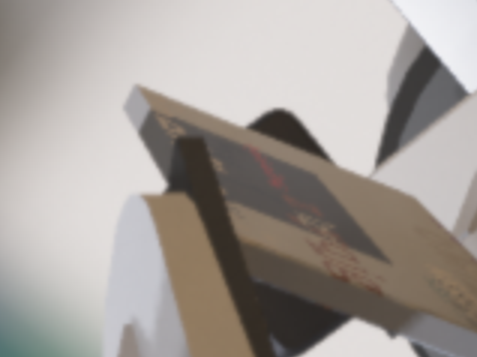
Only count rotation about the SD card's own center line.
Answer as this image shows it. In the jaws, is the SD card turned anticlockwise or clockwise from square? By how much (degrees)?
21.9° clockwise
